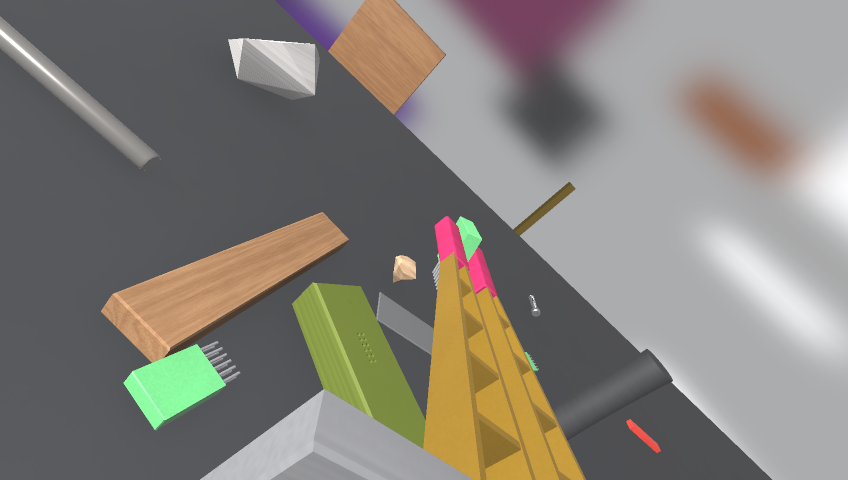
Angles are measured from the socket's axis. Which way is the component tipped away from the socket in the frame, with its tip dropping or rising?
dropping
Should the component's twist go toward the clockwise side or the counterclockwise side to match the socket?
counterclockwise
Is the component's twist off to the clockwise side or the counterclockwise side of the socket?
clockwise
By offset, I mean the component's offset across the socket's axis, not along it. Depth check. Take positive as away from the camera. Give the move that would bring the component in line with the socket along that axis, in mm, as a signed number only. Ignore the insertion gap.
-11
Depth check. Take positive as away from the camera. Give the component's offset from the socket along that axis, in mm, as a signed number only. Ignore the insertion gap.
+11
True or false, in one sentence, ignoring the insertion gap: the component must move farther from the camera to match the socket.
False, it must not move farther from the camera.
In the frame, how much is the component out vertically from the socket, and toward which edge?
1 mm, toward the top edge
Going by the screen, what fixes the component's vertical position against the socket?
Bring it lower
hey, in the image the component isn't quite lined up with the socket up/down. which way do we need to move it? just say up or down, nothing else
down
